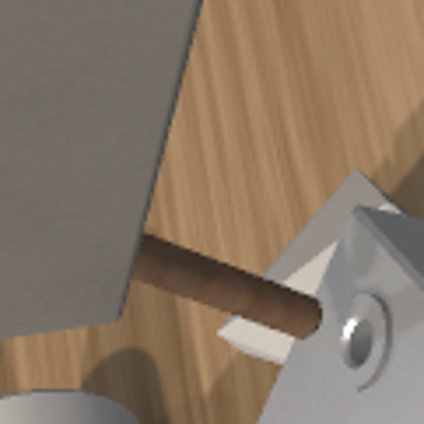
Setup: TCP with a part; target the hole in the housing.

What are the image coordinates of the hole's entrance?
x=357, y=341
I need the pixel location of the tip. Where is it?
x=313, y=320
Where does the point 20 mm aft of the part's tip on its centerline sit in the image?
x=171, y=267
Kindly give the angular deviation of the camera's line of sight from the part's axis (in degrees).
58 deg
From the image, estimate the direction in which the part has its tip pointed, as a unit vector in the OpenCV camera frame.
[0.85, 0.22, 0.49]
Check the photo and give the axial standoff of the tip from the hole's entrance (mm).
5.6 mm
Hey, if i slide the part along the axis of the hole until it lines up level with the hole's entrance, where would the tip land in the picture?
x=352, y=327
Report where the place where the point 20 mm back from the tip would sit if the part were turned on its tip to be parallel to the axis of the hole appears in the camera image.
x=163, y=296
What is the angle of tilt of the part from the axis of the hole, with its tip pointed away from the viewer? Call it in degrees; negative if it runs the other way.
1
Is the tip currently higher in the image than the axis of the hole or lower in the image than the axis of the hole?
Higher
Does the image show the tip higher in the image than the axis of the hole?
Yes
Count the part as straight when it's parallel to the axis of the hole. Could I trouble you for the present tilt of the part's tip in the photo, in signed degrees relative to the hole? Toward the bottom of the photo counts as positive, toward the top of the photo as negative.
+9°
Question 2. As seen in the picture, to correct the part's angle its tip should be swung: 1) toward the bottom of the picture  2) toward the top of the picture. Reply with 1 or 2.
2
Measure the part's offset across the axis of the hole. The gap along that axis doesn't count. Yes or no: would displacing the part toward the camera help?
Yes
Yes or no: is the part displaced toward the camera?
No
